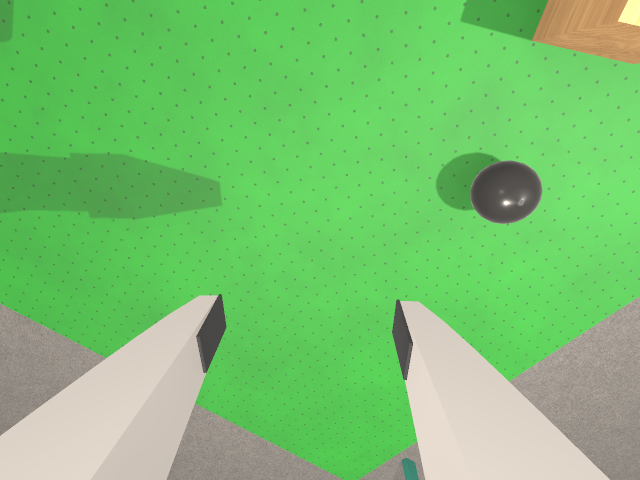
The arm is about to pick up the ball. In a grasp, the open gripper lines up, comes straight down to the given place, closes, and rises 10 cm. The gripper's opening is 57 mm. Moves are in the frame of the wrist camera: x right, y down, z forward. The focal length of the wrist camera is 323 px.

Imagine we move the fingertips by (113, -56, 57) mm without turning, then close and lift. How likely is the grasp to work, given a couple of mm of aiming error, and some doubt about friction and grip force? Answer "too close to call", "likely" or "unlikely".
unlikely

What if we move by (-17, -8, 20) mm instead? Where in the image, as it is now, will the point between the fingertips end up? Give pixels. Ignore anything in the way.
(267, 281)

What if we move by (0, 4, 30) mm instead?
(311, 306)

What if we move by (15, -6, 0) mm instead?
(353, 295)

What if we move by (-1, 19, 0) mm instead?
(304, 370)
